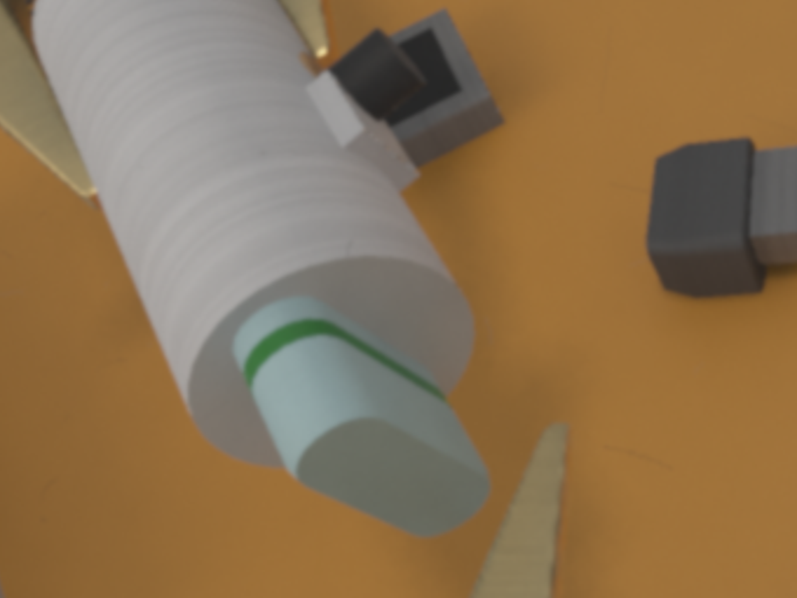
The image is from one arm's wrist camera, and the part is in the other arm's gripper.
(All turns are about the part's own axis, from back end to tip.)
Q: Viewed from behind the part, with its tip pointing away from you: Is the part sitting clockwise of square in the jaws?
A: yes

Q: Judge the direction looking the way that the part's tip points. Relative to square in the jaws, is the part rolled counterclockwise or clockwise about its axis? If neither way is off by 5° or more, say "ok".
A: clockwise

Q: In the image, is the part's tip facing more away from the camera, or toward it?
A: toward
